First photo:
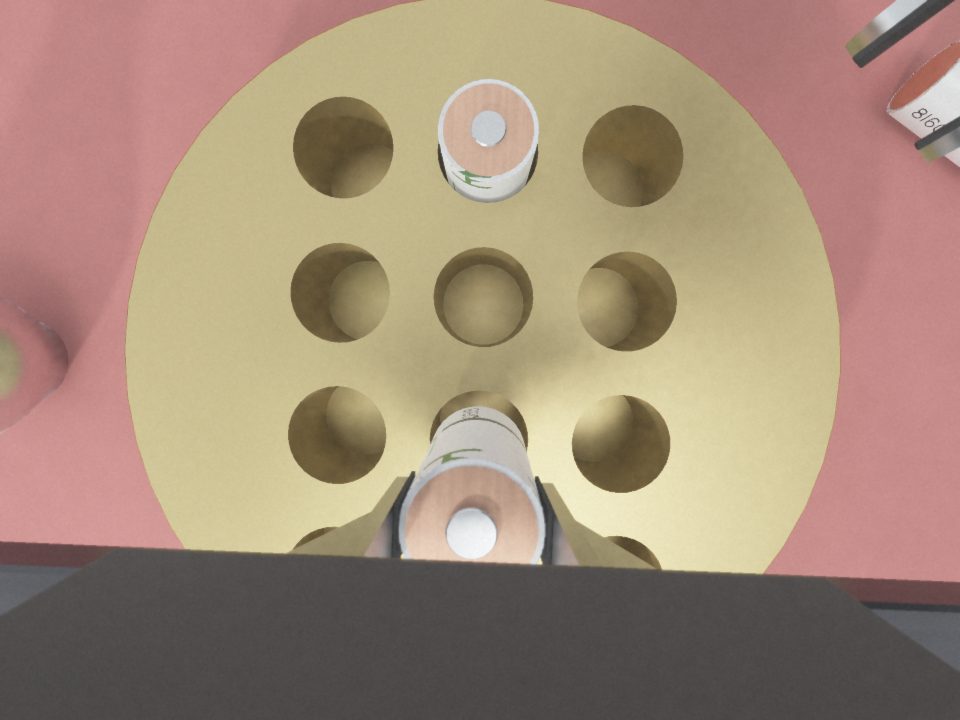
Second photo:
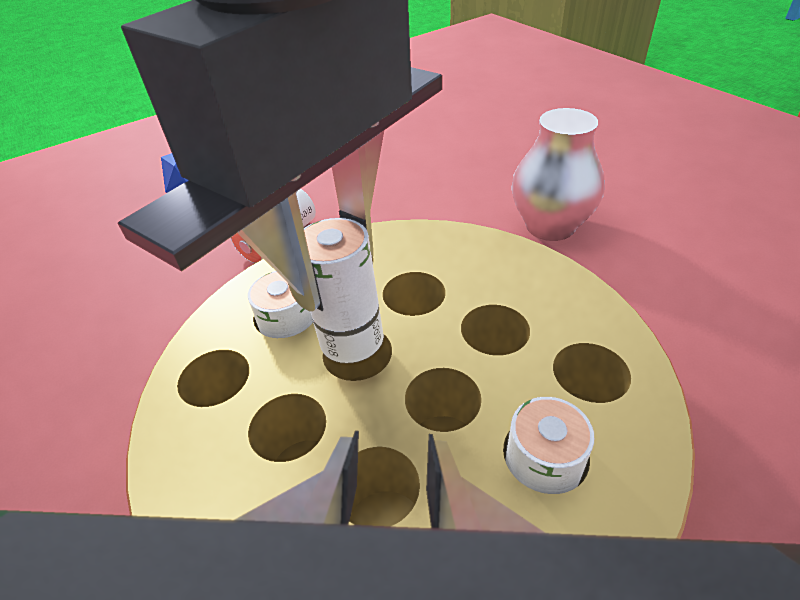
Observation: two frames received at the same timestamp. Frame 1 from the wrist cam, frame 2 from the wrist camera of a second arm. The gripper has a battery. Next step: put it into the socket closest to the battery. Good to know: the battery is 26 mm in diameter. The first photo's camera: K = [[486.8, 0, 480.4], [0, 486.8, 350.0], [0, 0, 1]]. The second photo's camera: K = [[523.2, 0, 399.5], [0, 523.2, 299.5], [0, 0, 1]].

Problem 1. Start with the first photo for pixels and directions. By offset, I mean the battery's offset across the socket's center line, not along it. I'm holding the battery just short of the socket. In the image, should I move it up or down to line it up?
up
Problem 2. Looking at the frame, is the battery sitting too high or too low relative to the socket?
Too low
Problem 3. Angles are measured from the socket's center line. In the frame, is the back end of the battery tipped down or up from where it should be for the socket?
down
